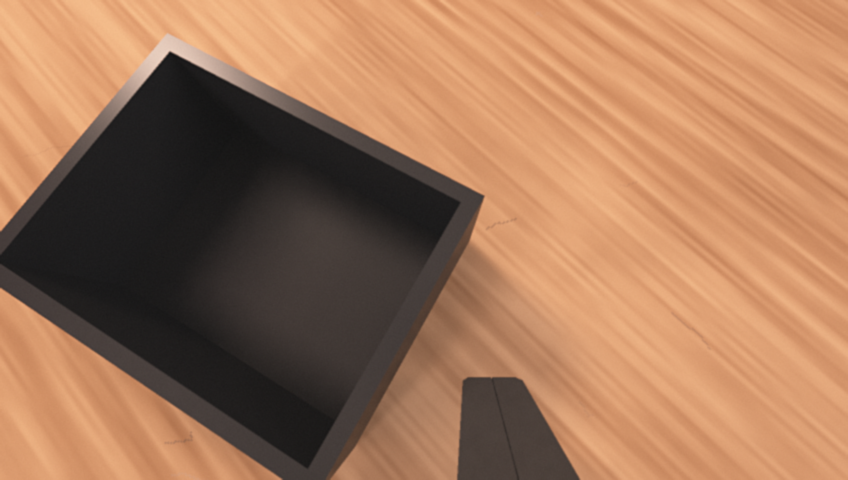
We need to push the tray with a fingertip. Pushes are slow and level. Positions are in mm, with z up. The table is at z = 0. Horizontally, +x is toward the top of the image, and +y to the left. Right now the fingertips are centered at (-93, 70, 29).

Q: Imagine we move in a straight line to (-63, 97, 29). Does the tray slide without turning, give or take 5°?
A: No
